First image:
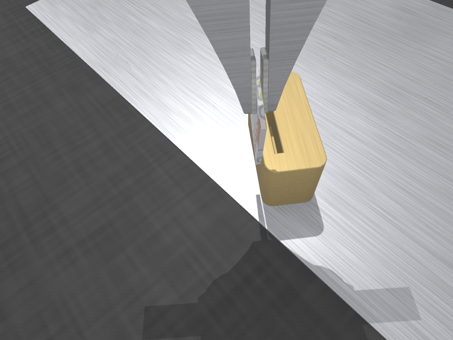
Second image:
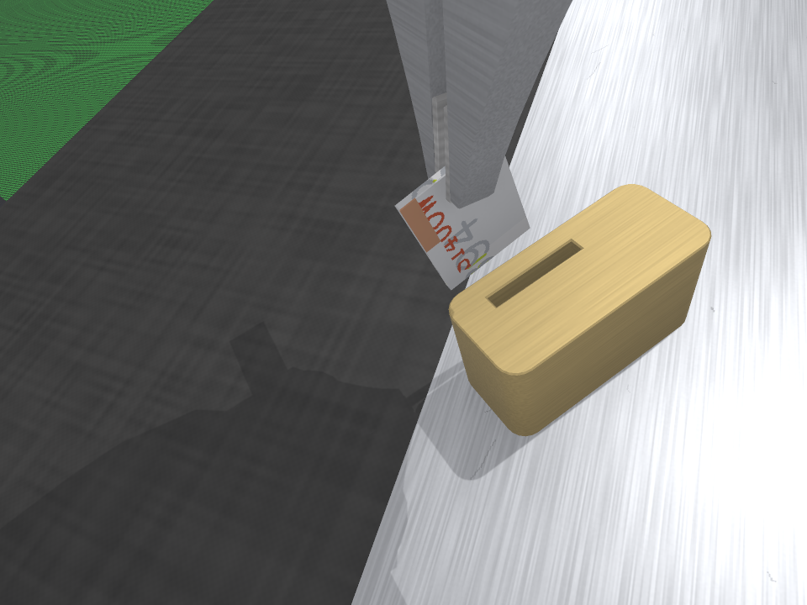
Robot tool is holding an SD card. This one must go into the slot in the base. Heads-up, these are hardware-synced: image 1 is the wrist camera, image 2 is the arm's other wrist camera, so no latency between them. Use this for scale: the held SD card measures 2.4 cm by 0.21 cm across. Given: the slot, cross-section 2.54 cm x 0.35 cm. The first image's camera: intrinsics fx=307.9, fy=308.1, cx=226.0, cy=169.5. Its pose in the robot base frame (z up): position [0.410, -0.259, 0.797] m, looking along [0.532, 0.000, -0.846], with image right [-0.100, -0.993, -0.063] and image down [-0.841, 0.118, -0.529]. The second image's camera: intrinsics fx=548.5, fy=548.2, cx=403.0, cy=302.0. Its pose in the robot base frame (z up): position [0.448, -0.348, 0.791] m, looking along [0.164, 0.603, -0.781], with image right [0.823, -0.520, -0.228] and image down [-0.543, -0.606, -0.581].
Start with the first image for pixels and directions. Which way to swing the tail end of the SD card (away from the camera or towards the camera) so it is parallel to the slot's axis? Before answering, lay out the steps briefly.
Lower end at (255, 139)
30 mm back along its center line: (259, 100)
If it were straight, that would be at (256, 87)
The difference has a component of 11.6 px towards the camera
At about 2.06 px/mm, that's 11.6 / 2.06 = 5.6 mm
Its tail end leans asin(5.6 / 30) = 11° that way, so its lower end points away from the camera
So: Away
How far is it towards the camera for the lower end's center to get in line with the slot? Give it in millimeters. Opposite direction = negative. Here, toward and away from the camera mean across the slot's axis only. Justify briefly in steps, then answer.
The first image: lower end at (255, 139), slot at (273, 129)
The second image: lower end at (488, 257), slot at (534, 272)
Let g be the gap along the axis, d the offset away from the first image's camera, and s the offset to the right in the first image
s ≈ -7.9 mm
In the first image it looks -4.9 mm out along the axis: 0.64 g + 0.77 d + 0.03 s = -4.9
In the second image it looks -10.6 mm across the axis (right is positive): 0.91 d + 0.42 s = -10.6
Solving: g = 2.3 mm, d = -8.0 mm
So: -8.0
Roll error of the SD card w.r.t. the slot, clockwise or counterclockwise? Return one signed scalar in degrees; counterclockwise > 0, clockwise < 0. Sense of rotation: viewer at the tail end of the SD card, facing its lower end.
-2
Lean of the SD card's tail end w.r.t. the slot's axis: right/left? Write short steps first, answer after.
Lower end at (255, 139)
30 mm back along its center line: (259, 100)
If it were straight, that would be at (256, 87)
The difference has a component of 3.7 px right
At about 2.86 px/mm, that's 3.7 / 2.86 = 1.3 mm
Its tail end leans asin(1.3 / 30) = 2° that way, so its lower end points left
So: Right
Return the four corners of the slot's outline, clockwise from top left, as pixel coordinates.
(265, 109), (272, 108), (283, 152), (275, 153)
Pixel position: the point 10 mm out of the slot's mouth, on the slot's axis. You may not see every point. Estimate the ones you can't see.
(275, 115)
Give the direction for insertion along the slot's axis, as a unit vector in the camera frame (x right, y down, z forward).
[0.06, 0.53, 0.85]
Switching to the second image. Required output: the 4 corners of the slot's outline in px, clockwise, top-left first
(487, 297), (571, 240), (581, 248), (496, 306)
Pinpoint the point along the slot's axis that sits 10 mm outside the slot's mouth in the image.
(532, 244)
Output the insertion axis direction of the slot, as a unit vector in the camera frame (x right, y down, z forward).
[0.23, 0.58, 0.78]
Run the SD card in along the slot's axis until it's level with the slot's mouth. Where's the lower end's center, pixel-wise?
(489, 263)
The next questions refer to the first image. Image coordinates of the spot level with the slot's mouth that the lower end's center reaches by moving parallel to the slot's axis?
(255, 143)
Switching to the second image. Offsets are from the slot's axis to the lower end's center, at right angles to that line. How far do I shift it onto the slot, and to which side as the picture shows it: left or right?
10.3 mm to the right
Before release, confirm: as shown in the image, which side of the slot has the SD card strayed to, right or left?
Left
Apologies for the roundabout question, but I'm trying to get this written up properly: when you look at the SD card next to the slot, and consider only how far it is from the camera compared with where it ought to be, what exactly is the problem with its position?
It's too far from the camera
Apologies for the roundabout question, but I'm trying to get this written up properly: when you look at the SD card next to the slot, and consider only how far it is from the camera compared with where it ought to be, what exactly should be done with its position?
Move it closer to the camera
